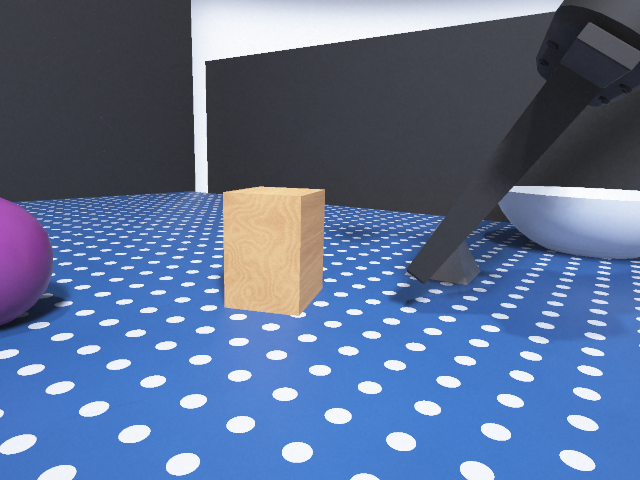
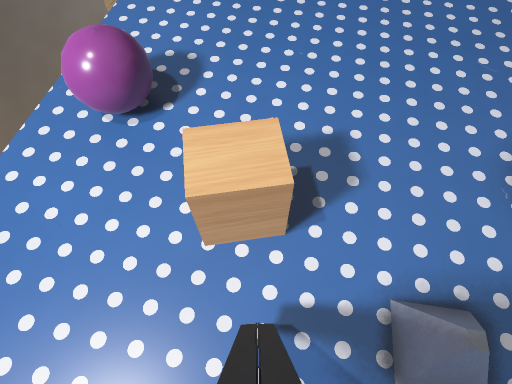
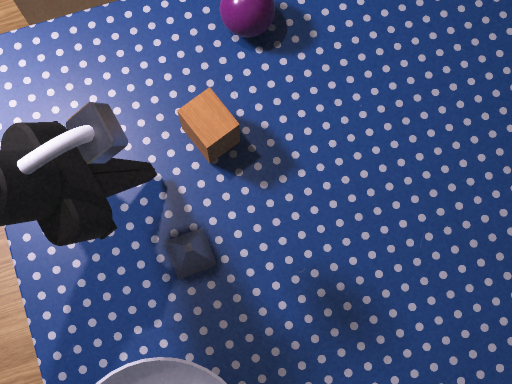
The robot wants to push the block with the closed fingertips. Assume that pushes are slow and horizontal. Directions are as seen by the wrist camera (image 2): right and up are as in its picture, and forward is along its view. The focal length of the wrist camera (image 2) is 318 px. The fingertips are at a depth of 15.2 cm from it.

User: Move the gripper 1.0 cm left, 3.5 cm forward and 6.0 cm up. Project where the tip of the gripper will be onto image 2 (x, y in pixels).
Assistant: (240, 205)

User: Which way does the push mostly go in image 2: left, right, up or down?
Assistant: up

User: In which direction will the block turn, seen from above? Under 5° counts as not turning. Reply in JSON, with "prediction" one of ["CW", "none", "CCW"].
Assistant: {"prediction": "none"}

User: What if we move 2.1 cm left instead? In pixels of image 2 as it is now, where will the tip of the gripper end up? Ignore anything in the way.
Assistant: (214, 334)

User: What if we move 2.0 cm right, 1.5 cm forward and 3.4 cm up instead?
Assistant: (296, 257)
